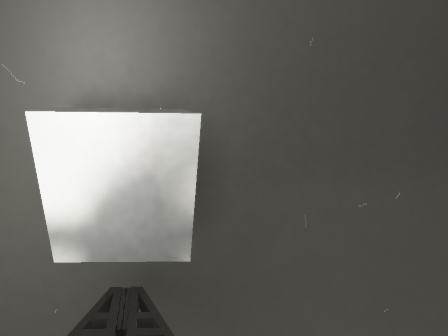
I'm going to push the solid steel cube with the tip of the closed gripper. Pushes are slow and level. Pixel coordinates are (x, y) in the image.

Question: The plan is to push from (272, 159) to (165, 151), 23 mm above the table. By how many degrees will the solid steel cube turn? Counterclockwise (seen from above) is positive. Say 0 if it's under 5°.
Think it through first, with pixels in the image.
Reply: In the image, it goes mostly left.
The center of mass is at (125, 177).
The push's line passes above the center of mass.
Pushing left, above the center of mass, turns it counterclockwise.
Answer: 13
